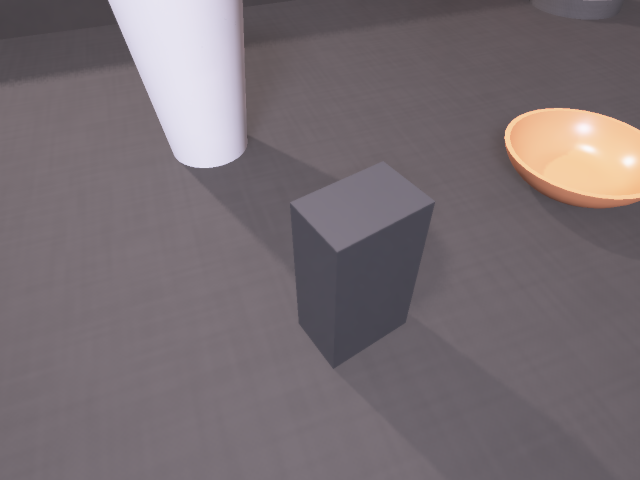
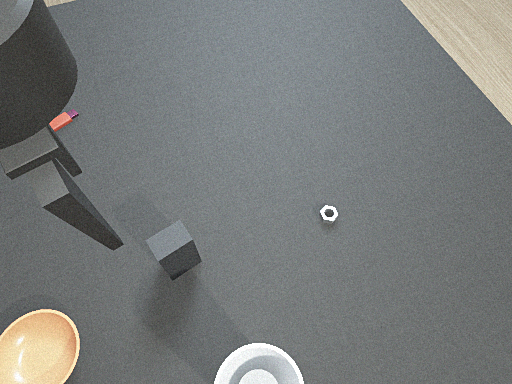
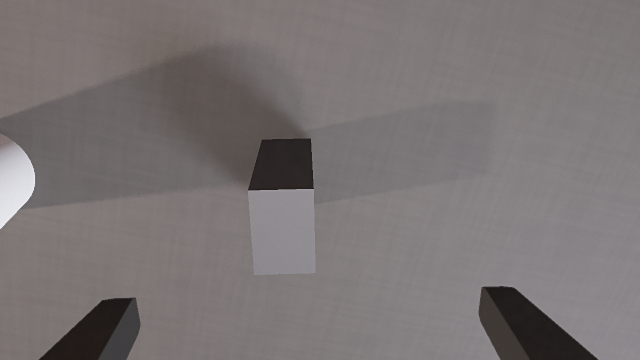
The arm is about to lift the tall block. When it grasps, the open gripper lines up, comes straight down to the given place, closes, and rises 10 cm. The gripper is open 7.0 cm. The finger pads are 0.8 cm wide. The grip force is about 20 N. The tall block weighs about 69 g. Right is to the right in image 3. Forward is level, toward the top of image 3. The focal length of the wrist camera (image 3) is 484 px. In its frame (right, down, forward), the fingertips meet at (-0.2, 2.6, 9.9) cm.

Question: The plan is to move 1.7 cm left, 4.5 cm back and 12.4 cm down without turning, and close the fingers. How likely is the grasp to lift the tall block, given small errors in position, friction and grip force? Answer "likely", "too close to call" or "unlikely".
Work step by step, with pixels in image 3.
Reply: Open fingertips: (198, 229) and (345, 225)
Their height above the table: 4.8 cm
Way in: clear.
The fingers overlap it by 2.5 cm from their tips.
Width at the pads: 2.8 cm
Once gripped, the pads press on it head-on.
Weight: about 69 g
Center of mass: (285, 198), 1.0 cm horizontally from the middle of where it's gripped
The pads can hold that.
Answer: likely

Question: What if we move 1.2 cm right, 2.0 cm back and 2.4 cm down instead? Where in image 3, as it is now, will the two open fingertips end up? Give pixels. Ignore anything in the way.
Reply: (224, 318) and (486, 310)

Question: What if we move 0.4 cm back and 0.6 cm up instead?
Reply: (131, 346) and (488, 334)

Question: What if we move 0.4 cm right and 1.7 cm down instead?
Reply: (179, 267) and (473, 258)

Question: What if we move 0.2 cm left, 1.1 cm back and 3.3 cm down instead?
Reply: (173, 271) and (426, 263)

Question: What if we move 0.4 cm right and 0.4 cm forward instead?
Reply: (155, 295) and (501, 284)

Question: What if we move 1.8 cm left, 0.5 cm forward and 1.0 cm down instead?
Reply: (69, 265) and (388, 256)
